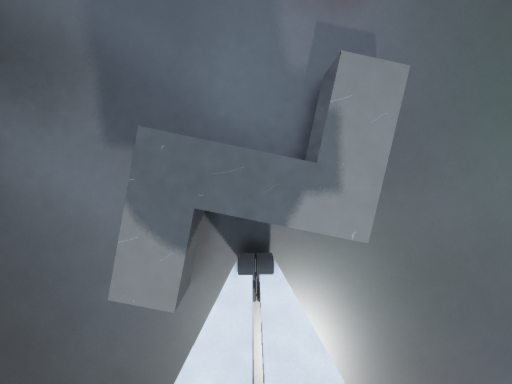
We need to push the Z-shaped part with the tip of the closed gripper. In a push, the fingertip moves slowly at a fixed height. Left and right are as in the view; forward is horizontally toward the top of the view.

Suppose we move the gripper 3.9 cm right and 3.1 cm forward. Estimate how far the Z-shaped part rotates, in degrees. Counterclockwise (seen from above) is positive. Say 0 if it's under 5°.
14
